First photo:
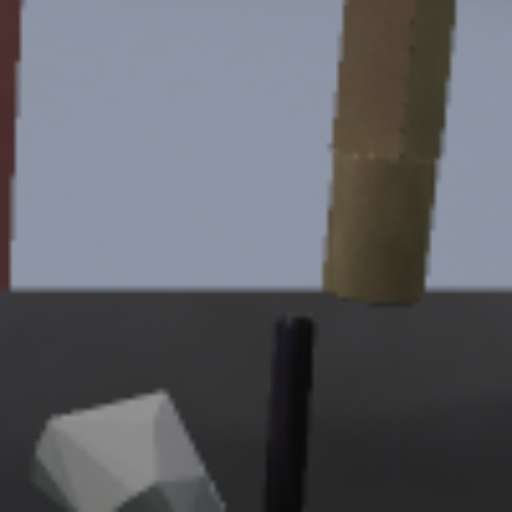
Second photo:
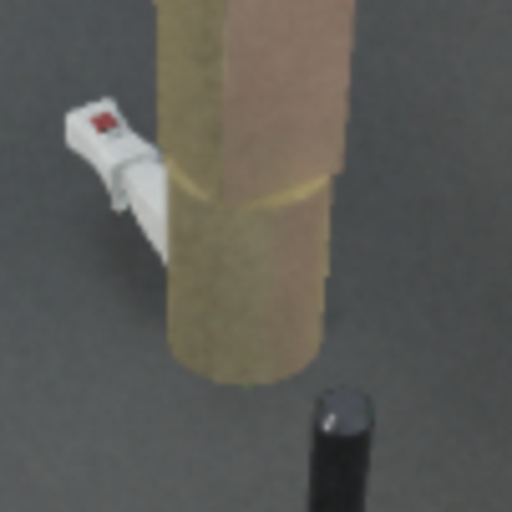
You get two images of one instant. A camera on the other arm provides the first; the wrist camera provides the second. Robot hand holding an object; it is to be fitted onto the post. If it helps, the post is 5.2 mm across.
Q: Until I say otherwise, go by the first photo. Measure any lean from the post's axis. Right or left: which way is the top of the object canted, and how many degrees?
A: Right, 2 degrees
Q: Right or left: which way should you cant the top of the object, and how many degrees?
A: Left, 2 degrees
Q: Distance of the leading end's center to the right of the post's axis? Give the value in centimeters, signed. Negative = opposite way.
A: +0.95
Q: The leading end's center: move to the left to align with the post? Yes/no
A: yes
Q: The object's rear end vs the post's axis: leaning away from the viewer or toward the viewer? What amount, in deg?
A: 5 degrees toward
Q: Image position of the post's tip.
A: (294, 315)
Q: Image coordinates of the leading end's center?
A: (372, 293)
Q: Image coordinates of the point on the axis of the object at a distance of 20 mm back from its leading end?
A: (388, 134)
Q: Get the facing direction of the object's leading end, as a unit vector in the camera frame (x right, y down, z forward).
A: [-0.08, 0.97, 0.22]
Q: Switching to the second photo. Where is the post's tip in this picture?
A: (344, 403)
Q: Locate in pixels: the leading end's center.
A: (244, 335)
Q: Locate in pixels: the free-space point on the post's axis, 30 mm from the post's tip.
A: (370, 113)
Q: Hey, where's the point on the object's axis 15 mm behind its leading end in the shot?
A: (248, 186)
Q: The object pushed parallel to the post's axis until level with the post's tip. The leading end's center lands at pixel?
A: (243, 363)
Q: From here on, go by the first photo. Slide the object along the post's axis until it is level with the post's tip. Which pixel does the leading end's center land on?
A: (370, 319)
